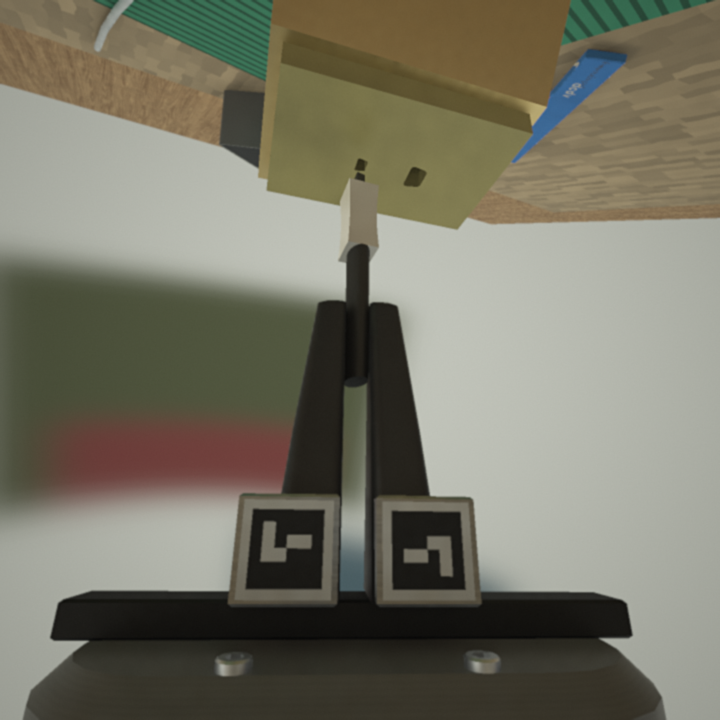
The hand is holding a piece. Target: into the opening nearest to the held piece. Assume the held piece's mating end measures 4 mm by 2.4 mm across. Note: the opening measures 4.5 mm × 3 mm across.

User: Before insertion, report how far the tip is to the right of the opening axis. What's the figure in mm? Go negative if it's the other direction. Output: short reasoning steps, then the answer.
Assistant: Tip at (359, 177), opening at (361, 165)
Gap along the axis ≈ 6.6 mm
Pushed straight in, it lands at (359, 158)
Its miss has a component of 1.9 px to the left
Scale that way ≈ 3.63 px/mm
Offset = 1.9 / 3.63 = 0.5 mm
Answer: -0.5

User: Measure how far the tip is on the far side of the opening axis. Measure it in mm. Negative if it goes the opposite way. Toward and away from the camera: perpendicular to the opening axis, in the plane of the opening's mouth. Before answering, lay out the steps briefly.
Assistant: Tip at (359, 177), opening at (361, 165)
Gap along the axis ≈ 6.6 mm
Pushed straight in, it lands at (359, 158)
Its miss has a component of 6.5 px nearer to the camera
Scale that way ≈ 2.84 px/mm
Offset = 6.5 / 2.84 = 2.3 mm
Answer: -2.3

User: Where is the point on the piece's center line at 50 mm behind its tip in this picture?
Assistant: (356, 351)

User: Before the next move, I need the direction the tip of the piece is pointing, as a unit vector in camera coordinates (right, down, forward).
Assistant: [0.01, -0.94, 0.35]

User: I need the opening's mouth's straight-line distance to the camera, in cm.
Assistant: 13.1 cm

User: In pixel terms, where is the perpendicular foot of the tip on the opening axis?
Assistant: (360, 184)

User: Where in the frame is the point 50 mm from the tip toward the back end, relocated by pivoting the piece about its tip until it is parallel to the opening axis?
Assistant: (356, 351)

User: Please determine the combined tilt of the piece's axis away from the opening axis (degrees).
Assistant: 0 degrees
